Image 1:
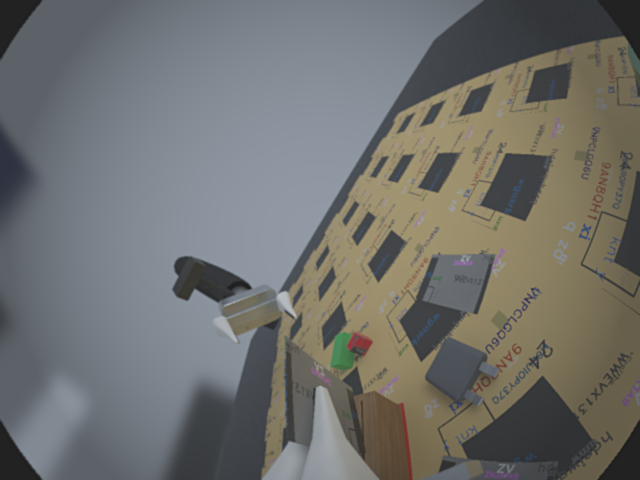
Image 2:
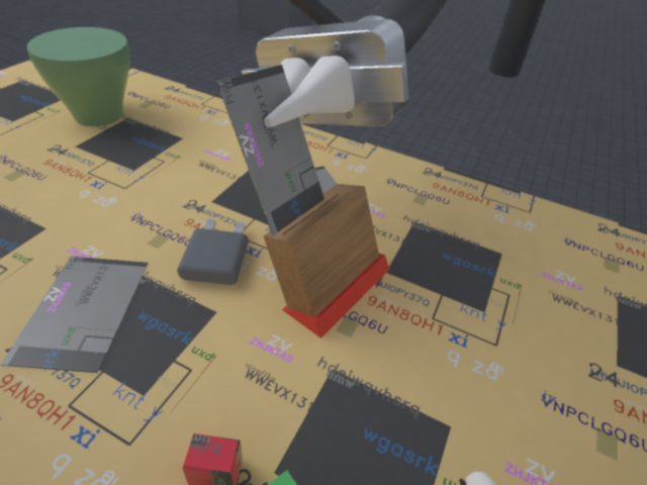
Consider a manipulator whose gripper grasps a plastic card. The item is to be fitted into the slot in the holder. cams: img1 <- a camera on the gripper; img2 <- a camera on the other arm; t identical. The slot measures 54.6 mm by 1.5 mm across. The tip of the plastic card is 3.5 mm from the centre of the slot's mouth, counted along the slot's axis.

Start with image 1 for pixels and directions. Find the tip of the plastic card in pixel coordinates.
[358, 419]
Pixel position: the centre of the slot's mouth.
[362, 433]
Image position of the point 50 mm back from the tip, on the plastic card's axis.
[324, 403]
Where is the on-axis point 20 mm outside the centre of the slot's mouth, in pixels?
[347, 429]
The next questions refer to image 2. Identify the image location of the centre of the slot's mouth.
[312, 212]
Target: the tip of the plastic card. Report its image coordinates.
[300, 216]
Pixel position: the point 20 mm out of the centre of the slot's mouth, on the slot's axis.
[304, 183]
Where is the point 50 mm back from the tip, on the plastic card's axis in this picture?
[273, 136]
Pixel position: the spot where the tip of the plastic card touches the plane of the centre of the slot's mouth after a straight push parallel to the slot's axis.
[301, 221]
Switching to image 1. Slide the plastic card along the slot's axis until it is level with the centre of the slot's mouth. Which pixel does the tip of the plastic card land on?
[360, 420]
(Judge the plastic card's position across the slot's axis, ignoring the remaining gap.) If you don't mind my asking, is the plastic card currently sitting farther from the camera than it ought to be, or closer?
farther
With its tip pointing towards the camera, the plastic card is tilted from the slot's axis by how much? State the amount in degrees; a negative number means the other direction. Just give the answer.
-9
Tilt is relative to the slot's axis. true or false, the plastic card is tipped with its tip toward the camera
false
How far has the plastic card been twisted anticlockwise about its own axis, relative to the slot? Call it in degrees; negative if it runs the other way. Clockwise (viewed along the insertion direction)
8
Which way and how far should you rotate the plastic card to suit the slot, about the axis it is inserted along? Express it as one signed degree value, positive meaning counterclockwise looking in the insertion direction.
-8°
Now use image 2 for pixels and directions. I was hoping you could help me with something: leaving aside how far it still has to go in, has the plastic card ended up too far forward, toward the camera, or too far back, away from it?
forward
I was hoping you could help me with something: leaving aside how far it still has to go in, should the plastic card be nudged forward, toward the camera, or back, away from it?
back
